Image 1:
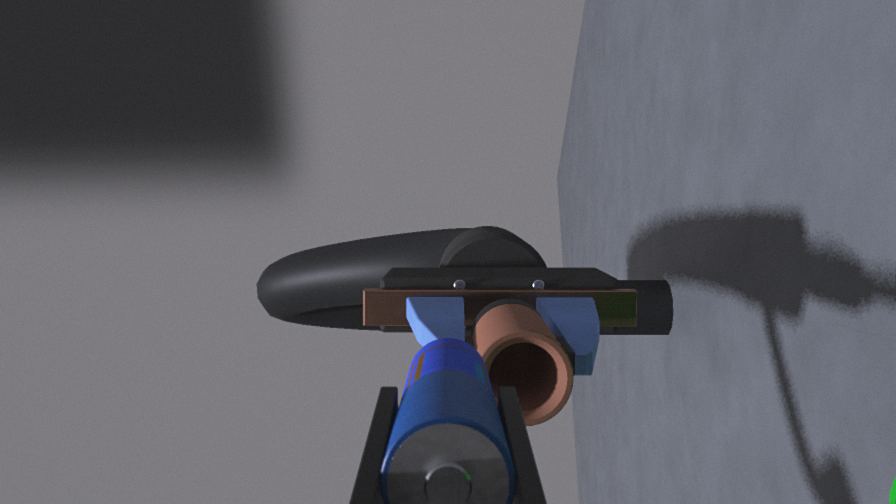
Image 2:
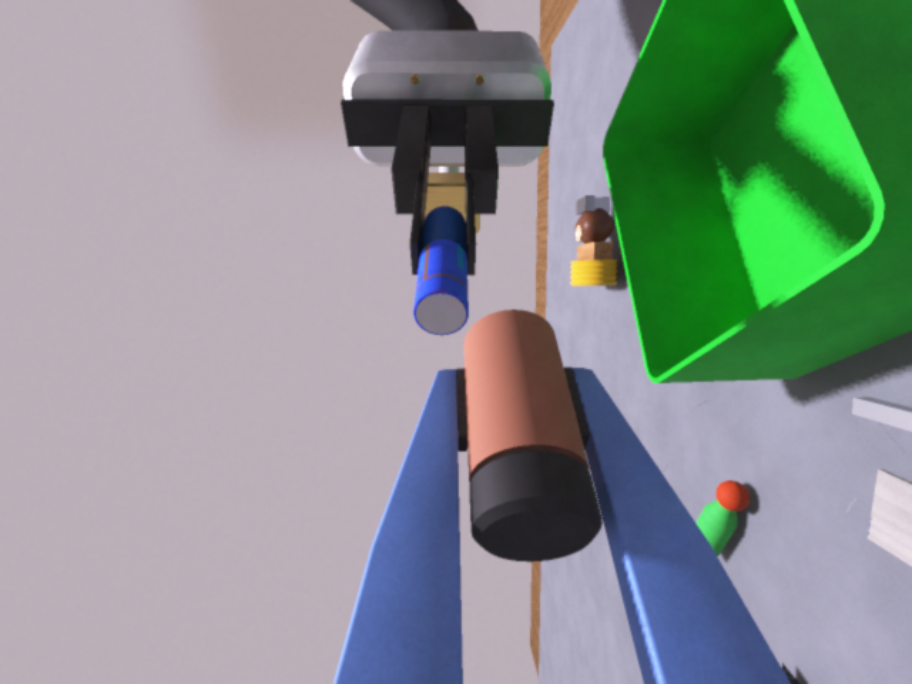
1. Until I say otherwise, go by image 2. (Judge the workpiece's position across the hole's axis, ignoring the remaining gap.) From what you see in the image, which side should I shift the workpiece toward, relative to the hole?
The right

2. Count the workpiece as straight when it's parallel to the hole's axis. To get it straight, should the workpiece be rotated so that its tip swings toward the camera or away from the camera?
Away from the camera

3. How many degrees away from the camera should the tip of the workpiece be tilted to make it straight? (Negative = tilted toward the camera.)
3°

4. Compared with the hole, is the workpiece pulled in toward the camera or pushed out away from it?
Pushed out
